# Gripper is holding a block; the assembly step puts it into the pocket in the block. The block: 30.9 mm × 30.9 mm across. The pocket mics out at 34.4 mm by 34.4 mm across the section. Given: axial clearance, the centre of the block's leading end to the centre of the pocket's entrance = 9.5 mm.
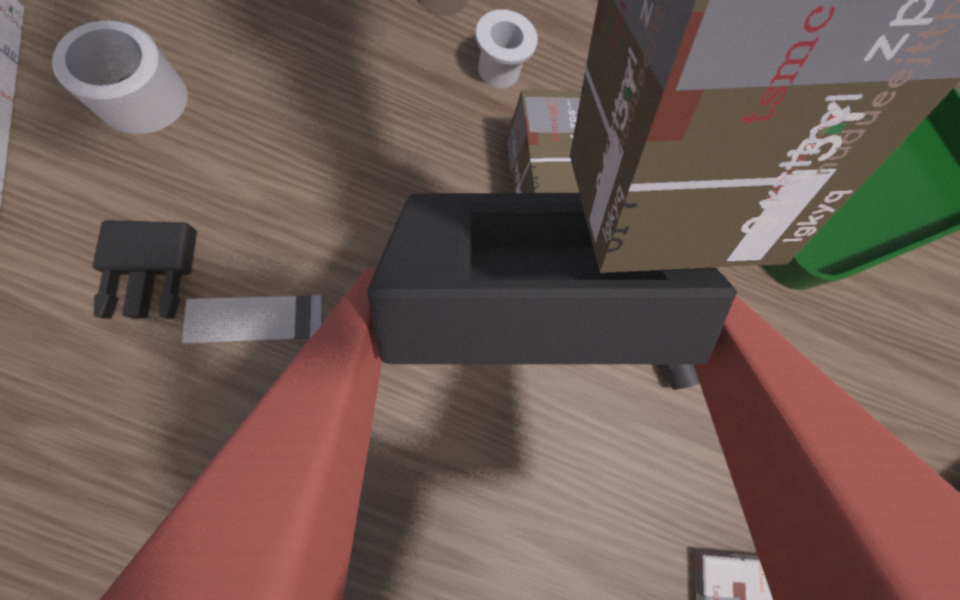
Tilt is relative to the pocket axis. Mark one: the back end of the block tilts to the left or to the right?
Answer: right

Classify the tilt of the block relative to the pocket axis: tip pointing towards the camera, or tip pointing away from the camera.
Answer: away

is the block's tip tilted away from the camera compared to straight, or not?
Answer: yes

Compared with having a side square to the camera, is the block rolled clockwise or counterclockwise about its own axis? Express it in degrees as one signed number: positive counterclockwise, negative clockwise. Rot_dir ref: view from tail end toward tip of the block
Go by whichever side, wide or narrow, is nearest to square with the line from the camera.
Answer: +32

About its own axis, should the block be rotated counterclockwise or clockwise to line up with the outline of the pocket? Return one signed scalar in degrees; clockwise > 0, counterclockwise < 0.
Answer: +2

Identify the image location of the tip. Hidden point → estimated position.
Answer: [664, 207]

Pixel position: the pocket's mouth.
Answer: [547, 234]

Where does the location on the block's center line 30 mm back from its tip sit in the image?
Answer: [746, 28]

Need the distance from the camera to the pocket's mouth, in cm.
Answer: 9.1 cm

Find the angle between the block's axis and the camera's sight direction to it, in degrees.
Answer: 51°

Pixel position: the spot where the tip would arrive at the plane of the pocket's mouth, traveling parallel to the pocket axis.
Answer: [652, 252]
